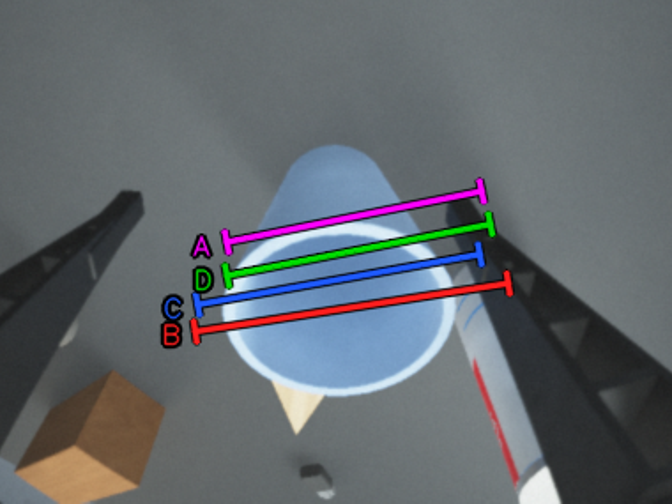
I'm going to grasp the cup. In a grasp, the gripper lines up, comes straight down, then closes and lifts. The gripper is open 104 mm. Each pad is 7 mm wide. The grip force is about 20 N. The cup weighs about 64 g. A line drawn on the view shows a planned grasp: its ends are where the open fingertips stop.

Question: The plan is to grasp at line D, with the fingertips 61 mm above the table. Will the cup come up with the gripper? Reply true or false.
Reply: true
